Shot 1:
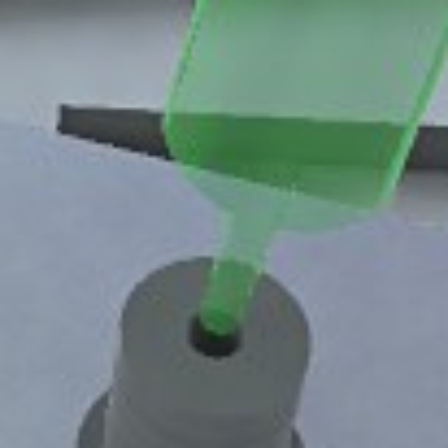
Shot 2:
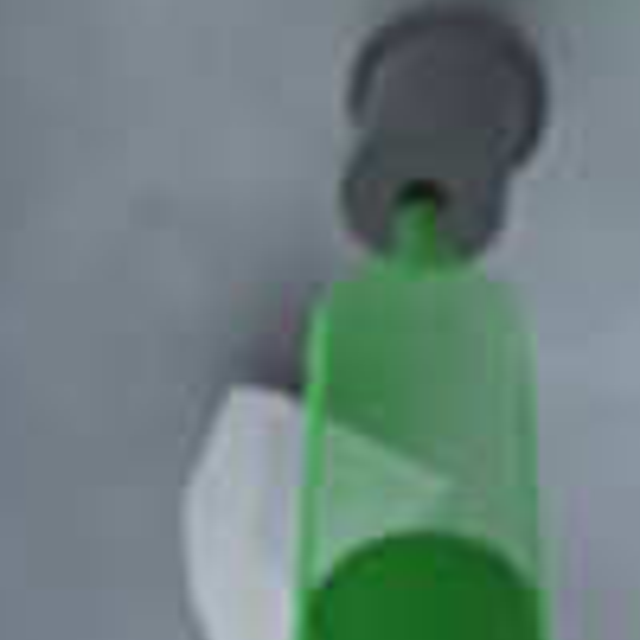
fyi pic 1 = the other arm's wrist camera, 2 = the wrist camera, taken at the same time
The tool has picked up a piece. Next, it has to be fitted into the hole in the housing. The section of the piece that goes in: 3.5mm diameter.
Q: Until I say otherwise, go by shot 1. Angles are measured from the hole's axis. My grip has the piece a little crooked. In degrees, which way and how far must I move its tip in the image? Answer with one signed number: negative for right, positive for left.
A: -5.5°
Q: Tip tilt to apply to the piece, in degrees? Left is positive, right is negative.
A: -5.5°
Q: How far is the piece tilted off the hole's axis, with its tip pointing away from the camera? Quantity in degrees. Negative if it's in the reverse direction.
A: -4.9
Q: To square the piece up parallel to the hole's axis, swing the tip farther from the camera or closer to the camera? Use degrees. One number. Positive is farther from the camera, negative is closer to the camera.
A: 4.9
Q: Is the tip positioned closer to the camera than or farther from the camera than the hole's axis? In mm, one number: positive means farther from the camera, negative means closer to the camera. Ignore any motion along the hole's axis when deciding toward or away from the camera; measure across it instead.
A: -0.1
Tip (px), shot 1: [219, 318]
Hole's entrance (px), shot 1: [215, 334]
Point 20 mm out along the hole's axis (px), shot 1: [247, 163]
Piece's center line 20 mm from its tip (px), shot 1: [284, 131]
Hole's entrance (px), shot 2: [423, 200]
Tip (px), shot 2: [419, 215]
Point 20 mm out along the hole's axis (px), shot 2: [389, 333]
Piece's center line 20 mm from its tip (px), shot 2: [420, 349]
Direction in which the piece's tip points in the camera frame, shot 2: [-0.09, -0.46, 0.89]
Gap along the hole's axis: 2.1 mm
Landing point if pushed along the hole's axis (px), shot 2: [423, 201]
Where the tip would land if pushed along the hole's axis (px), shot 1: [215, 335]
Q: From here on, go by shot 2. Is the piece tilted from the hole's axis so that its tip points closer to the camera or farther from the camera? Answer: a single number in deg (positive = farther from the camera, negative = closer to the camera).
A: 2.1
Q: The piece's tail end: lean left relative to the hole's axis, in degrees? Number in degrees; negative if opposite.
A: -7.1
